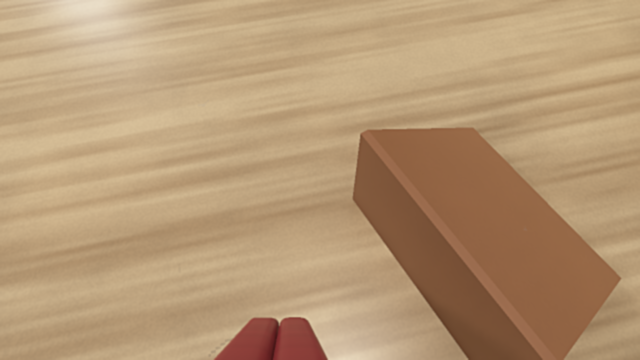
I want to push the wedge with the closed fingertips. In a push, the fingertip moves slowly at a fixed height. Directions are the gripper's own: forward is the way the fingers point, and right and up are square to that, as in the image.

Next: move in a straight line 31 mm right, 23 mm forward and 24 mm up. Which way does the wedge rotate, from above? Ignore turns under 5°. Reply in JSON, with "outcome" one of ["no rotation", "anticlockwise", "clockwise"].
{"outcome": "clockwise"}

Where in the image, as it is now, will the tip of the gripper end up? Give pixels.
(407, 192)
